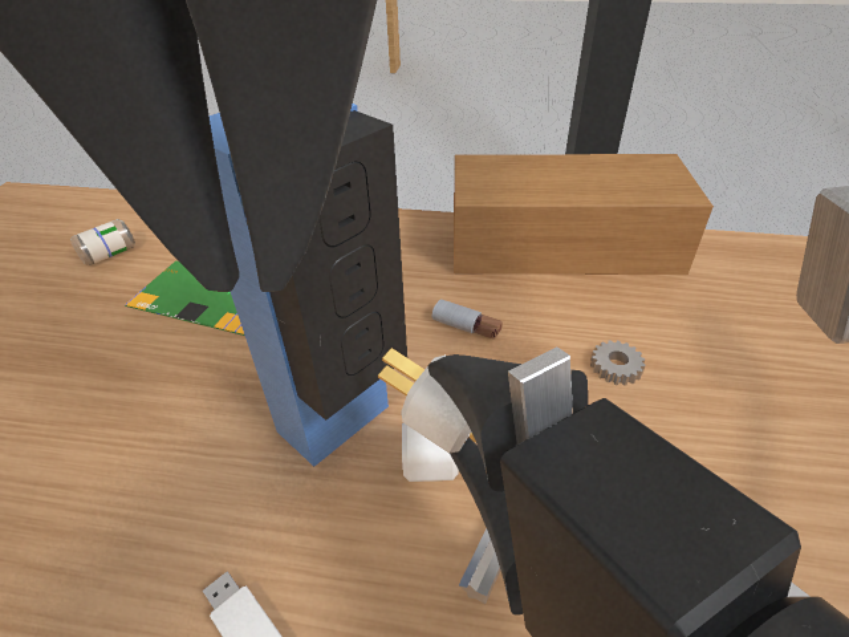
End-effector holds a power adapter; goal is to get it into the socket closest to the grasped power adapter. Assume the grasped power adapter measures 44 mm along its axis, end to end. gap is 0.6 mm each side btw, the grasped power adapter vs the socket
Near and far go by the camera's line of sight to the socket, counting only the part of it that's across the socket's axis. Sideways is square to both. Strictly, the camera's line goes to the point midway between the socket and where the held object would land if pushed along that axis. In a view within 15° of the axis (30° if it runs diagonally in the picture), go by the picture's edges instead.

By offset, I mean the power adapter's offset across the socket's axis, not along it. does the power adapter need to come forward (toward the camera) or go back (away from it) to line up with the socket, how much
back, 4.0 mm

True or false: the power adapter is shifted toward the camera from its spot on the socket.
True

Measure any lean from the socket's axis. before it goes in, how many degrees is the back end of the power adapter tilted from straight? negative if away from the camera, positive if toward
-20°
